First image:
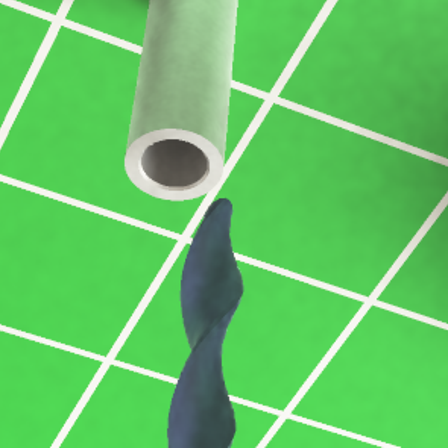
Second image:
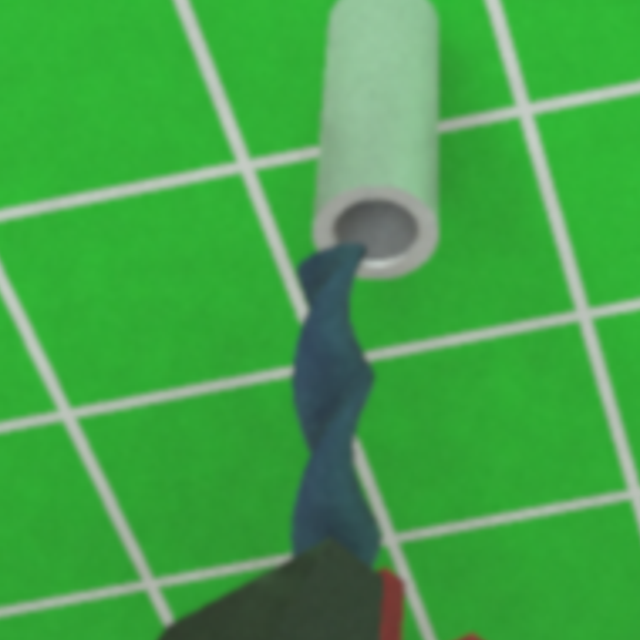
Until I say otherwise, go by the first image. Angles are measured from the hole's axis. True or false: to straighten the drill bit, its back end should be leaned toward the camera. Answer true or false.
true

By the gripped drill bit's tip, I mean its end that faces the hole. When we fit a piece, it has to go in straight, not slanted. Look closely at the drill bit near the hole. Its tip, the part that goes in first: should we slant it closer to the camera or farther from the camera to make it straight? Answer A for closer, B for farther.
B

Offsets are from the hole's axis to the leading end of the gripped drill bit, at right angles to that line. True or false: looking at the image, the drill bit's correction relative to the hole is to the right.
False

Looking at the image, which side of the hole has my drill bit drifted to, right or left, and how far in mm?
Right, 4.5 mm
